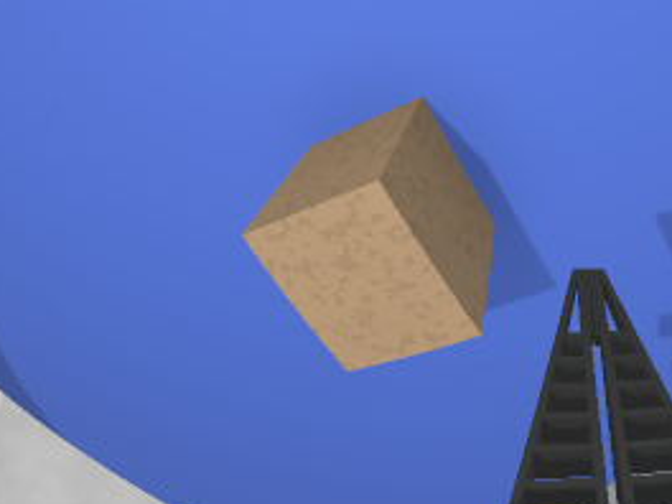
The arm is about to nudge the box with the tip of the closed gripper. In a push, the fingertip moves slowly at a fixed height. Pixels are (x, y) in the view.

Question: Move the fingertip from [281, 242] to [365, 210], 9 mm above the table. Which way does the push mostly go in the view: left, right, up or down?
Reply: right

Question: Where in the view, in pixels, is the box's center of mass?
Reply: [383, 231]

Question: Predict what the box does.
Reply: It slides along with almost no turn.
